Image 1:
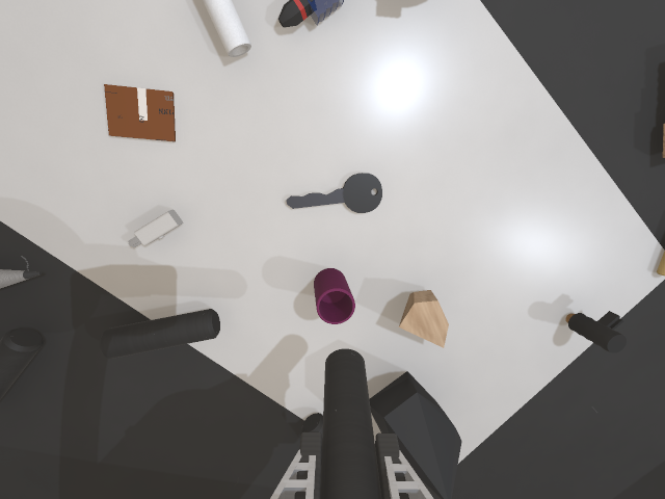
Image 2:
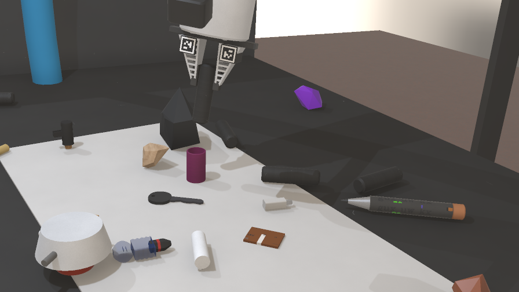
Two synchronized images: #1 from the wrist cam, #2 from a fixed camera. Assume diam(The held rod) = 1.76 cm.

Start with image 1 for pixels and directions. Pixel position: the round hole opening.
(336, 306)
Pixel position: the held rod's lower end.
(344, 361)
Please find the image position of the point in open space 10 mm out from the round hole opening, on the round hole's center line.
(338, 315)
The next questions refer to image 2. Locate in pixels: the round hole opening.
(196, 150)
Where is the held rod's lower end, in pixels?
(199, 122)
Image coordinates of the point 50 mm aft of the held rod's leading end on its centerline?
(207, 76)
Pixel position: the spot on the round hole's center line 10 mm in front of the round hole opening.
(196, 141)
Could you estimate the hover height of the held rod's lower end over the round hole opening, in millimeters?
27.2 mm
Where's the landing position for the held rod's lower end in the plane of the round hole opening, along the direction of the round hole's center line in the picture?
(199, 146)
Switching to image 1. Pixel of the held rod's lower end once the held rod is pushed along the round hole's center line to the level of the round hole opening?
(337, 330)
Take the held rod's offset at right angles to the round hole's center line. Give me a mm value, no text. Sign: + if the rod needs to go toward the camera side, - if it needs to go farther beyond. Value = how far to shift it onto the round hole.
13.5
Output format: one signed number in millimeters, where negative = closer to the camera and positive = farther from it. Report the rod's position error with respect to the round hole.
13.5
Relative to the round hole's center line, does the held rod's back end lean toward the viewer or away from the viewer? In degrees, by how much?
Away, 6 degrees
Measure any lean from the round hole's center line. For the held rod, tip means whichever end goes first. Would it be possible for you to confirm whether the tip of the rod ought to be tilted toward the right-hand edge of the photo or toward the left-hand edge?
It ought to be tilted toward the left-hand edge.
